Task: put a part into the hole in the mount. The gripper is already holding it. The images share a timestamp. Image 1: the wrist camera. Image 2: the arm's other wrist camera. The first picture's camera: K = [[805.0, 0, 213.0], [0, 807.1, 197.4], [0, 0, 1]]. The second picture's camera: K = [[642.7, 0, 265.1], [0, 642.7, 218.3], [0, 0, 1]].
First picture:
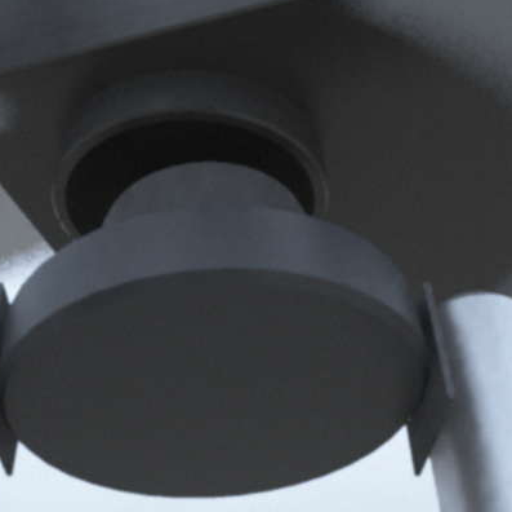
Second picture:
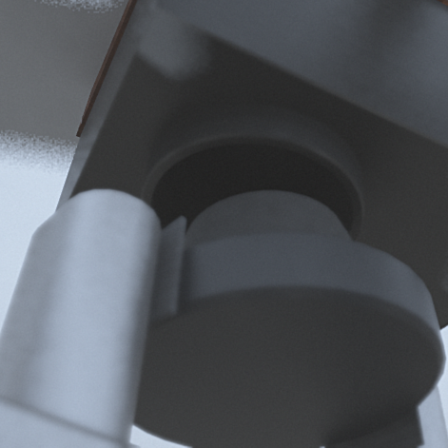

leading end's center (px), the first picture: (204, 234)
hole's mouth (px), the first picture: (190, 207)
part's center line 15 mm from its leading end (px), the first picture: (210, 330)
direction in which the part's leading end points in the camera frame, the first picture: [-0.06, -0.72, 0.69]
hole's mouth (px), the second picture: (252, 217)
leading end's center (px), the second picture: (264, 245)
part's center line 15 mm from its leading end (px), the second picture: (270, 325)
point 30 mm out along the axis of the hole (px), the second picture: (239, 383)
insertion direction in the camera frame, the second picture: [0.04, -0.76, 0.64]
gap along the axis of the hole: 0.0055 m
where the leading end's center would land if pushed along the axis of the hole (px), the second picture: (266, 219)
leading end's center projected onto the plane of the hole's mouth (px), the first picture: (204, 201)
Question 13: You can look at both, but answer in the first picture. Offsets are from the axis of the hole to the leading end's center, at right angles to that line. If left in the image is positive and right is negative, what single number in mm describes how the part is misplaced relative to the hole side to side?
-2.0 mm
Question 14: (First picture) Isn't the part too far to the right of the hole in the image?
Yes
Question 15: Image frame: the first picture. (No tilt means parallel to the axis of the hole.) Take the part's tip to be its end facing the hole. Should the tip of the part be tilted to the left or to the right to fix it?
The tip should be tilted to the right.
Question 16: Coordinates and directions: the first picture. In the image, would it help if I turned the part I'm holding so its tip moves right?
Yes
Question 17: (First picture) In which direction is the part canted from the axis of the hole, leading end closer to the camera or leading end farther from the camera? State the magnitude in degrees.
4.6° farther
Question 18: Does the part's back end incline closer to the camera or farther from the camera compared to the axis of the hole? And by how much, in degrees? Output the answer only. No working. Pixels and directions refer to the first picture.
4.6° closer
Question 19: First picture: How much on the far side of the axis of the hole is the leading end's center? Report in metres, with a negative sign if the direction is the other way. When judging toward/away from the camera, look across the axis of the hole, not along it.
-0.0014
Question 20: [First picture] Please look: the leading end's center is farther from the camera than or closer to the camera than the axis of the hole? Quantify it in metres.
0.0014 m closer
